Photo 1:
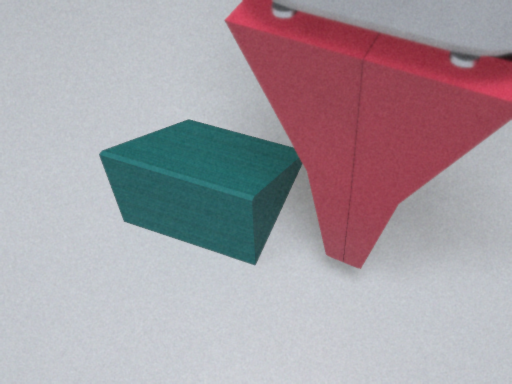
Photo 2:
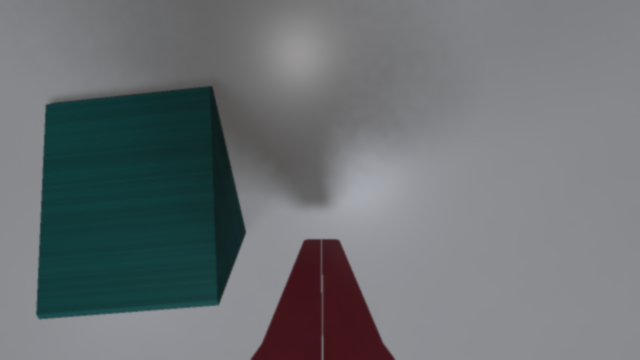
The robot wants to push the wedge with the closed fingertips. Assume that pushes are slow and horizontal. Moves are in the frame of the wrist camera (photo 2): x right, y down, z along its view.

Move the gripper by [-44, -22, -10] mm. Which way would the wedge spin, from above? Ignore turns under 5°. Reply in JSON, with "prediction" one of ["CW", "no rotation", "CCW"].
{"prediction": "CCW"}

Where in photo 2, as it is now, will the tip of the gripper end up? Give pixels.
[185, 183]

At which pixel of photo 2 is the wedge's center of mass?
[147, 210]

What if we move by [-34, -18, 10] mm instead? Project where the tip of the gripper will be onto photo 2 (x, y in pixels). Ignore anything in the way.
[235, 193]

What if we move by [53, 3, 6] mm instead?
[463, 247]

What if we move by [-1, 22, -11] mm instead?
[319, 319]
